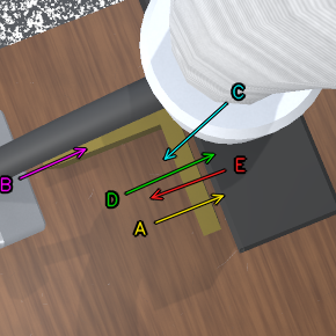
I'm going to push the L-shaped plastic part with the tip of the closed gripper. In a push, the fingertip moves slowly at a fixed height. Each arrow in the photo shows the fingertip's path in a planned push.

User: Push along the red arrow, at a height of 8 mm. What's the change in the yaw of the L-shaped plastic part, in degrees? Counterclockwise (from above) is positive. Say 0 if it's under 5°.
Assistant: -26
